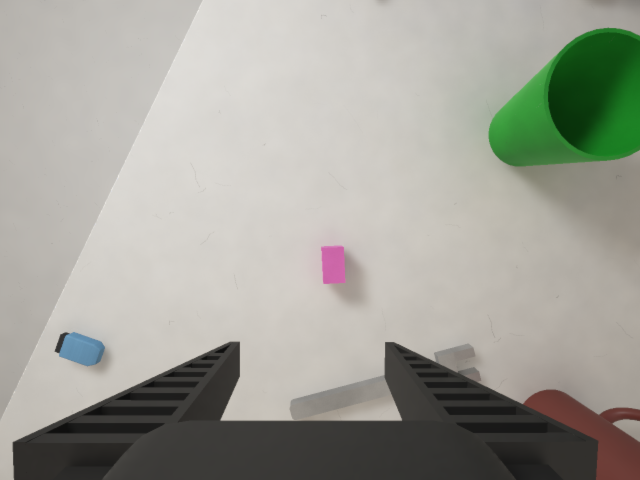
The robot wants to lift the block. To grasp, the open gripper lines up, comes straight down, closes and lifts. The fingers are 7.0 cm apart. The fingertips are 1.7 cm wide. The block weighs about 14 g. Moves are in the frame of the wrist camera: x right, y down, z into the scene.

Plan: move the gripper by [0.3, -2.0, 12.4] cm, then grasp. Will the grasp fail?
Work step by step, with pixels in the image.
Open fingertips: [280, 280] and [356, 281]
Their height above the table: 2.5 cm
Way in: clear.
Between the pads: nothing. They close 0.3 cm short of it.
Answer: Yes.

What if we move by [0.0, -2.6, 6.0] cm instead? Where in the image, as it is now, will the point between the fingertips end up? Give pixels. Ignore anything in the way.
[314, 285]

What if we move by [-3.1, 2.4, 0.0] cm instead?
[248, 408]

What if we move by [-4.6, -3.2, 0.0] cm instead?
[216, 293]

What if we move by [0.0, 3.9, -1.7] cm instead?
[311, 467]

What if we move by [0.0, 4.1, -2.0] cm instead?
[311, 477]

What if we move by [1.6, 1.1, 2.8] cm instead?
[341, 357]

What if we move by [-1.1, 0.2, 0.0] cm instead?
[290, 362]

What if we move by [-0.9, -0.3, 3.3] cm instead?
[299, 331]
